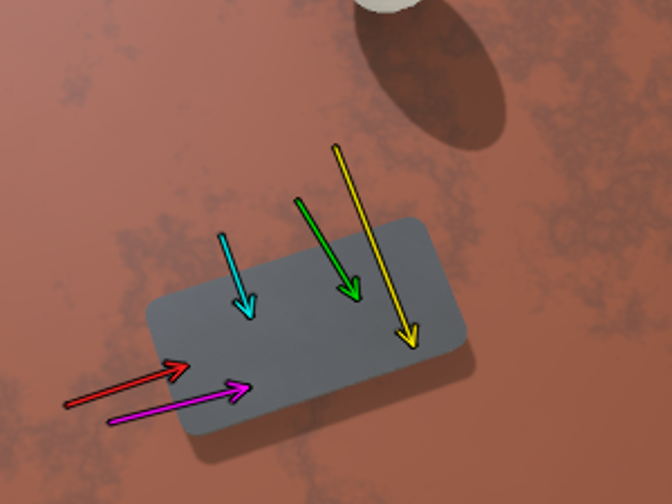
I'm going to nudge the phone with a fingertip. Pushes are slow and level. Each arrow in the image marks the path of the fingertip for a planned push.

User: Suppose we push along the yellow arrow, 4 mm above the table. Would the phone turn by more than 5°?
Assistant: Yes
